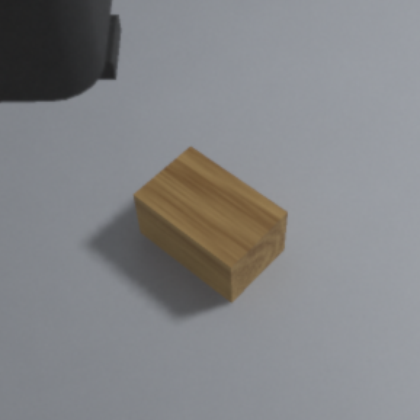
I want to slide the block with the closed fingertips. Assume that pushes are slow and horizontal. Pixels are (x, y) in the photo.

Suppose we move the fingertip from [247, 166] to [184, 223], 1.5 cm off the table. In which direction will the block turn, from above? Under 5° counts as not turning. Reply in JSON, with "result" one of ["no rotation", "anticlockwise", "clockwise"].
{"result": "anticlockwise"}
